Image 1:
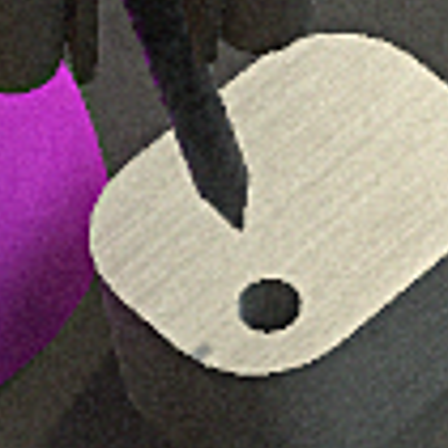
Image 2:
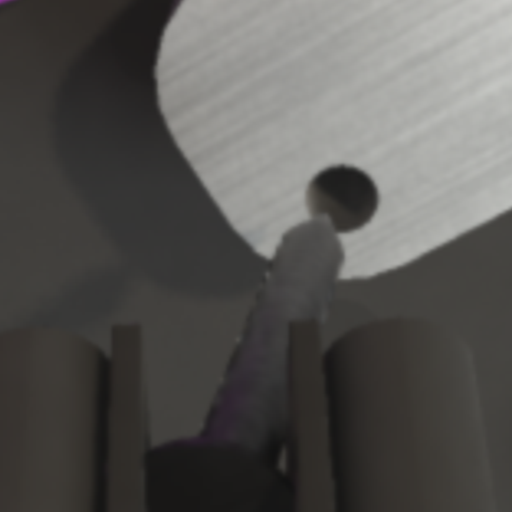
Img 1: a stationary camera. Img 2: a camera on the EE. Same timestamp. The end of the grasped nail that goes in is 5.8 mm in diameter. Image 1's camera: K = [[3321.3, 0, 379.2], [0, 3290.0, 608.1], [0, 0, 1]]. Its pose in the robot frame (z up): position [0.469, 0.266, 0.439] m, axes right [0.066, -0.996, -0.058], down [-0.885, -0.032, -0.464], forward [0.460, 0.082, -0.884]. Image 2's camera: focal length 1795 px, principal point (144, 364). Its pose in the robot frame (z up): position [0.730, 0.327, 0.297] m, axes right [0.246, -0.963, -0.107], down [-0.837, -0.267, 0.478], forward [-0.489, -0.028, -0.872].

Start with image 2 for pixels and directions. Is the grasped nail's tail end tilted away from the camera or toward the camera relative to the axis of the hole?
Toward
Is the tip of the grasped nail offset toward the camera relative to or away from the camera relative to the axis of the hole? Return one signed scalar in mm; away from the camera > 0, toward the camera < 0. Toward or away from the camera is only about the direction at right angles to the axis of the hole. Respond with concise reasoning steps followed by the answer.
Image 2: leading end at (324, 217), hole at (341, 199)
Image 1: leading end at (240, 228), hole at (269, 305)
Let g be the gap along the axis, d the offset away from image 2's camera, and s the offset to the right in image 2
s ≈ -1.6 mm
In image 2 it looks 1.7 mm out along the axis: 0.4 g + 0.92 d + 0.01 s = 1.7
In image 1 it looks 8.6 mm out along the axis: 0.55 g - 0.83 d + 0.04 s = 8.6
Solving: g = 11.2 mm, d = -3.0 mm
Answer: -3.0
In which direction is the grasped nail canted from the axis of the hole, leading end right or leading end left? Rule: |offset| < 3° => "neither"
Right
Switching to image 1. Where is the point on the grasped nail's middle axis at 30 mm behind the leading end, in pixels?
(174, 53)
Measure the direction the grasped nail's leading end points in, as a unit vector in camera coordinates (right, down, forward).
[0.18, 0.48, 0.86]
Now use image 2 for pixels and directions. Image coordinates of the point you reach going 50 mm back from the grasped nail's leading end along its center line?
(222, 492)
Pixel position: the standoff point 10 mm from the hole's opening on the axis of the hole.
(340, 242)
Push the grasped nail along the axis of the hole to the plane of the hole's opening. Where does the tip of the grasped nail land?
(326, 169)
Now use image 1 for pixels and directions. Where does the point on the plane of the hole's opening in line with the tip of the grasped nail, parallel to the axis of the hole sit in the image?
(250, 286)
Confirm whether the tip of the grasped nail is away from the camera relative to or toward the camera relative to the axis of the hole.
Away
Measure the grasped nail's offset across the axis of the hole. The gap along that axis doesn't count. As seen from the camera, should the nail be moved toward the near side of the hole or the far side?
near
